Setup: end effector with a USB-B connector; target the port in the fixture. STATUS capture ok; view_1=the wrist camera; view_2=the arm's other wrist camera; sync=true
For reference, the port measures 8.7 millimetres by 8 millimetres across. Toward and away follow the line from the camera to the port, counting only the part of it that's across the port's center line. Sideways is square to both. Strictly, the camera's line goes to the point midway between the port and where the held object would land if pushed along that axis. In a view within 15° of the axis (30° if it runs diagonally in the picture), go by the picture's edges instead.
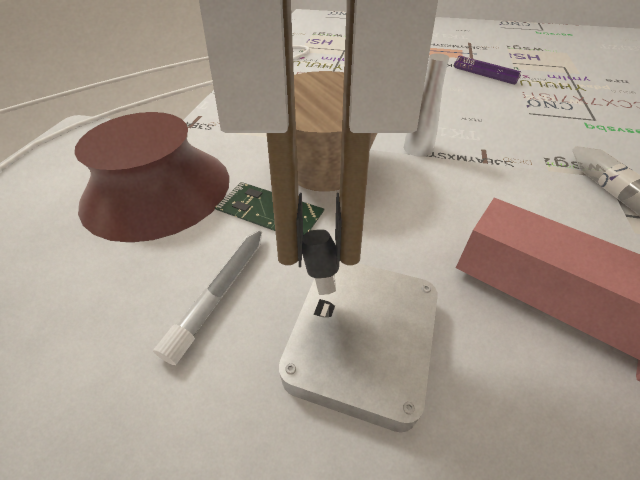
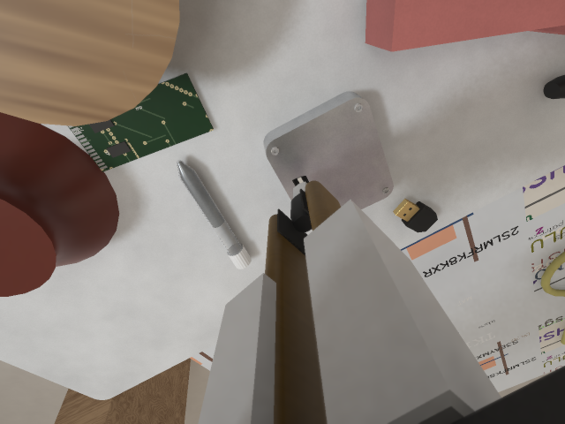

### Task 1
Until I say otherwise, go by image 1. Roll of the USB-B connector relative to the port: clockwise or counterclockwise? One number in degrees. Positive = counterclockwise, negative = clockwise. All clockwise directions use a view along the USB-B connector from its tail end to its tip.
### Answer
18

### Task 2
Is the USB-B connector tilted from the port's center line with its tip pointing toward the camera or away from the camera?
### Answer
Toward

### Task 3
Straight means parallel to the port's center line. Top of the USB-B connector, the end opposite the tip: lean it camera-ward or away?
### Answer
Camera-ward

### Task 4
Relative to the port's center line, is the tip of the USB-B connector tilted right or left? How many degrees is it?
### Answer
Right, 9 deg

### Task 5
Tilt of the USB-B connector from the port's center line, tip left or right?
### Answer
Right

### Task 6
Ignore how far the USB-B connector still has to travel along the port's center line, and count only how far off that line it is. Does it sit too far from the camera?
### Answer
Yes.
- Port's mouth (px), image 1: (324, 308)
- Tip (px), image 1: (327, 287)
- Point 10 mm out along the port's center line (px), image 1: (324, 296)
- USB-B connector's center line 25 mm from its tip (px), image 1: (317, 245)
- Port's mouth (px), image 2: (301, 183)
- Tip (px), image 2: (303, 188)
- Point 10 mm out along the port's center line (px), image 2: (305, 192)
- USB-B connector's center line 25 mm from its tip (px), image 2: (304, 217)
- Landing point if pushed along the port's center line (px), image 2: (299, 178)
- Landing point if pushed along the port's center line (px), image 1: (327, 302)
